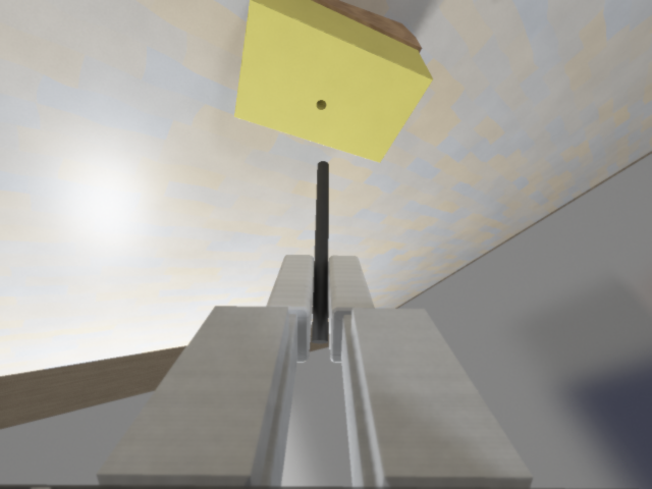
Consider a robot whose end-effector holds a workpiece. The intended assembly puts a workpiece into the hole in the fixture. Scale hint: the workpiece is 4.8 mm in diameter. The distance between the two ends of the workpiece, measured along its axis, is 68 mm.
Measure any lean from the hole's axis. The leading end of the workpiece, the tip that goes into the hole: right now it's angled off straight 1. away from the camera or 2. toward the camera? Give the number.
2
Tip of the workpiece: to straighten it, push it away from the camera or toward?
Away
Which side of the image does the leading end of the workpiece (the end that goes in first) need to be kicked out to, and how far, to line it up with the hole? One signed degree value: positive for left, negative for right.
2°
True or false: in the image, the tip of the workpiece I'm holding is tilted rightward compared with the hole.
True
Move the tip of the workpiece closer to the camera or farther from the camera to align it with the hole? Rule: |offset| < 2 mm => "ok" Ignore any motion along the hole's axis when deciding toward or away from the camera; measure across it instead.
ok
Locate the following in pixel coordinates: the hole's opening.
[321, 105]
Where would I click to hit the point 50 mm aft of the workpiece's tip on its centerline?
[320, 281]
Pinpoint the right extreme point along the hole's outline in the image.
[326, 104]
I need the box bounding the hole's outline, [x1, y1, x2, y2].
[316, 99, 326, 110]
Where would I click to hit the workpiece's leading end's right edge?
[329, 165]
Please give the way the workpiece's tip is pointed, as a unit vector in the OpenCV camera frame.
[0.01, -0.87, 0.50]
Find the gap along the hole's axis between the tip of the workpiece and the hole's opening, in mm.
47.1 mm
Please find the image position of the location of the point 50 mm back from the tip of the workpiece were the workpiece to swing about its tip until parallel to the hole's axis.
[326, 272]
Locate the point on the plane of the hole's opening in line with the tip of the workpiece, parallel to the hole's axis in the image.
[321, 105]
